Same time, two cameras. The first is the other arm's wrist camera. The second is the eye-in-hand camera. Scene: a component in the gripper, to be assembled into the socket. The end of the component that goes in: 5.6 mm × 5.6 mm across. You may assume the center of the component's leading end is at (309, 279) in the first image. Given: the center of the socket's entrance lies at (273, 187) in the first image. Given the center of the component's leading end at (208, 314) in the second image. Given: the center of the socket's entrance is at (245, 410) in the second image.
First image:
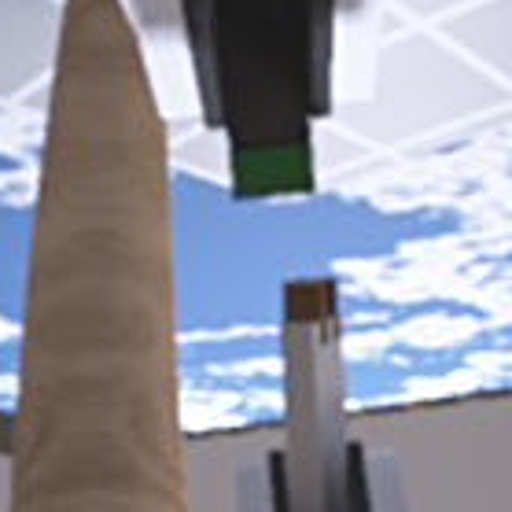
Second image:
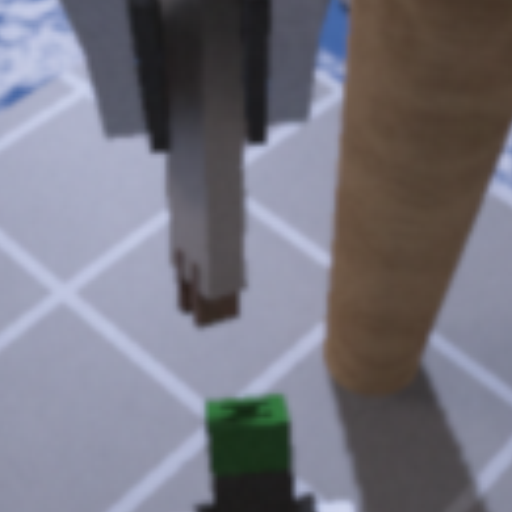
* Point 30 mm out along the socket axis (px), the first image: (295, 401)
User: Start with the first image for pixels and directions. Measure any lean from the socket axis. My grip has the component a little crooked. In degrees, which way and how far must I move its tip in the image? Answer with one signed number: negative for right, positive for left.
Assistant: 2.4°
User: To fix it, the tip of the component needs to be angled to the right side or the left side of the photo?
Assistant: It needs to be angled to the left side.
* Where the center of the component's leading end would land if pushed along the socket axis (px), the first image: (301, 184)
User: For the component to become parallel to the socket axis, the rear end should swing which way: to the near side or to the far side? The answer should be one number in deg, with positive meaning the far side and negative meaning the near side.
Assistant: 15.0
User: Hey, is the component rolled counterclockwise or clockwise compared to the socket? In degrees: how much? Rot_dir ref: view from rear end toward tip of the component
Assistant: Unclear from this view: somewhere between 7.0° counterclockwise and 47.0° counterclockwise. A closer look or another angle would help.
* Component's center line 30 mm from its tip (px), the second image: (202, 69)
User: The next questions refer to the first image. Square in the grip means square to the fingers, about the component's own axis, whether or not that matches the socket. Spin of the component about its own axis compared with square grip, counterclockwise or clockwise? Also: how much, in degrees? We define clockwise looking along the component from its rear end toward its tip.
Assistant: Can't tell exactly from this view: somewhere between 20.0° counterclockwise and 60.0° counterclockwise. I'd look again from closer, or from another side.
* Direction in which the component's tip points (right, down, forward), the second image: [-0.04, 0.81, 0.59]
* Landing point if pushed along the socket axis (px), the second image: (218, 413)
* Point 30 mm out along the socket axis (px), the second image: (226, 165)
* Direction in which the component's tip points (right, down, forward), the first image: [-0.04, -0.98, -0.19]
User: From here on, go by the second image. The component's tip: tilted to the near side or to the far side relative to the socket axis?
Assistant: Far side
